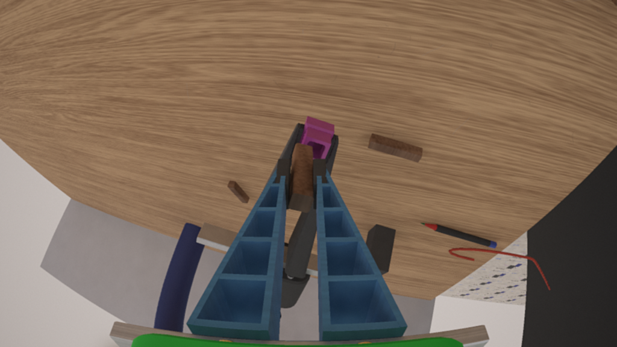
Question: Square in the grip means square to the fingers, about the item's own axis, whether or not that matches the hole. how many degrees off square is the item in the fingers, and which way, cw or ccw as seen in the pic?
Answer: 16° cw
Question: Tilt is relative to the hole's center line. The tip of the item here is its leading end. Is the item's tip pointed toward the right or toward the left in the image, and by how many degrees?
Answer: Toward the left, 4°
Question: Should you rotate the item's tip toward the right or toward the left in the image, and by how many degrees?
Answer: Toward the right, 4°
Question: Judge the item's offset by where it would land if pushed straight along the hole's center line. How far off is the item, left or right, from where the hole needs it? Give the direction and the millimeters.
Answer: 6.6 mm left
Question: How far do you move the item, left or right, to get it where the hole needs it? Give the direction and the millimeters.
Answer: 6.6 mm right
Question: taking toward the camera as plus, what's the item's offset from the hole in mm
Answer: +1.1 mm
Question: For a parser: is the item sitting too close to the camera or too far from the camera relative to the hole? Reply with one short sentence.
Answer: It is too close to the camera.
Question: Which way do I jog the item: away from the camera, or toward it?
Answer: away
